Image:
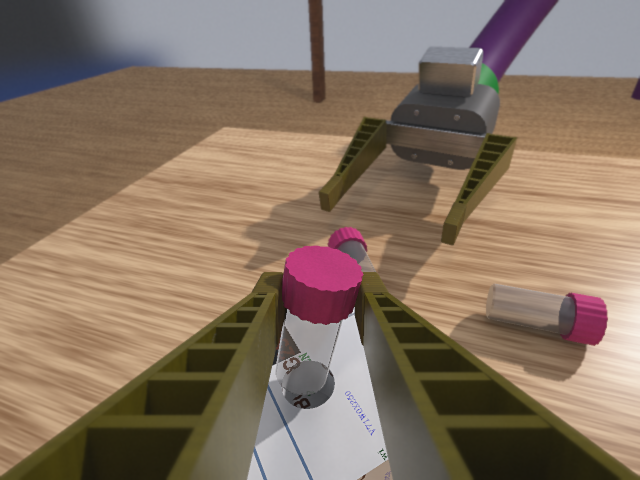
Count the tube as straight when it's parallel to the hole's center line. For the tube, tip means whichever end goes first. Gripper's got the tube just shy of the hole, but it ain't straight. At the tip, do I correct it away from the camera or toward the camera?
Away
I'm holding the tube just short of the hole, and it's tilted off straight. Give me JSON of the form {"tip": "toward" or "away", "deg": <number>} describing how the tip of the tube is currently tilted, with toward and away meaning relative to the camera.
{"tip": "toward", "deg": 4}
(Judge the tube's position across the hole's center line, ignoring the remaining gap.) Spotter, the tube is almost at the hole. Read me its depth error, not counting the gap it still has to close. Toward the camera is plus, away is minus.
+1.0 mm
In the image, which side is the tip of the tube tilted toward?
Left
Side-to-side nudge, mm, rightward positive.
2.5 mm
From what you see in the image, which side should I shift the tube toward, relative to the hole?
The right
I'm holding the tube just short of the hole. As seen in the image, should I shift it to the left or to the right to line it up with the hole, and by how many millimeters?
To the right, 2.5 mm
